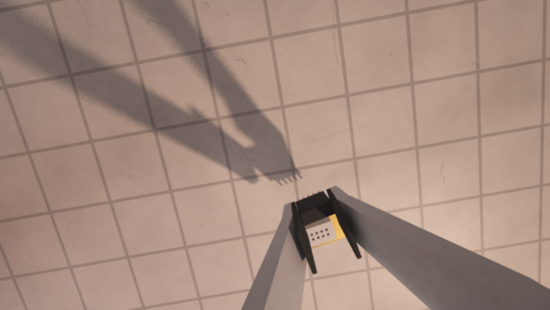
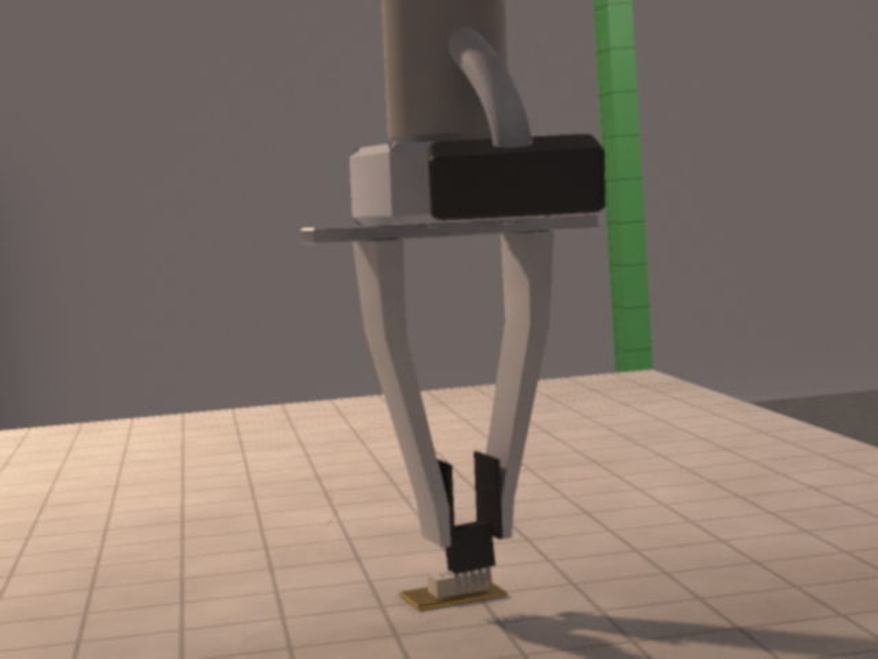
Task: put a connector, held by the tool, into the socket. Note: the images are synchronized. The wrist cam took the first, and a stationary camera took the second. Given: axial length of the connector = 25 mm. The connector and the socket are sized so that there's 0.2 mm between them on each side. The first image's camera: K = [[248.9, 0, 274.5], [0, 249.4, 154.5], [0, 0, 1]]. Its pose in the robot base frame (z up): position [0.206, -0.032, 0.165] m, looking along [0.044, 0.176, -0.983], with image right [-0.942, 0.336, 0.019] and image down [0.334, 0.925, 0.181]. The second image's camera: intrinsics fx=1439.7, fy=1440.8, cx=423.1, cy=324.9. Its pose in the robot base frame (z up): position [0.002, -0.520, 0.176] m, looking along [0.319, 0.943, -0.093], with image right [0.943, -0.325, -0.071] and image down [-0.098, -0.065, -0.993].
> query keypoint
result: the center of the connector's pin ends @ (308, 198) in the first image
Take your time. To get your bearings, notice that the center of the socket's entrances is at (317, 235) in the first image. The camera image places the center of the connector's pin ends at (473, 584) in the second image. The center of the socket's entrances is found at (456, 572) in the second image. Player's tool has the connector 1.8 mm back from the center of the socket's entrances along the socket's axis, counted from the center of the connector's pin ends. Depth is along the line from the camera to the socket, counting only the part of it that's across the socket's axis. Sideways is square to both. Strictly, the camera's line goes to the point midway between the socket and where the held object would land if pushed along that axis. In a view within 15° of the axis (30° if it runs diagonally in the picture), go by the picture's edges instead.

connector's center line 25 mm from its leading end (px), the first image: (317, 213)
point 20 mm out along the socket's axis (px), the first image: (323, 252)
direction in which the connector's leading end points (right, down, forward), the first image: [-0.06, -0.17, 0.98]
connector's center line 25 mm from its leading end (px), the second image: (467, 525)
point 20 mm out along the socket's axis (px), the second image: (453, 527)
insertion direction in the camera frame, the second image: [0.07, 0.99, 0.09]
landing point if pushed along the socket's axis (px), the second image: (473, 588)
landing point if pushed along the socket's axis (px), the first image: (308, 197)
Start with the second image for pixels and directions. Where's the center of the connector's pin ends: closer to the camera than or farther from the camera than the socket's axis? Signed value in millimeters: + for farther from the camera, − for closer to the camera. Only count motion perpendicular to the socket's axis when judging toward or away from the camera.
-27
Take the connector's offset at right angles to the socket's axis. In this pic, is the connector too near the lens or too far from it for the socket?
Too near
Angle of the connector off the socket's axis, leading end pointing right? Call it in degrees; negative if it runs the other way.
+2
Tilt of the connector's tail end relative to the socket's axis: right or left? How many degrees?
left, 2 degrees
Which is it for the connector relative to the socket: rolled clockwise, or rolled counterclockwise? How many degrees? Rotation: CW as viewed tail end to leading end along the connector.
counterclockwise, 2 degrees
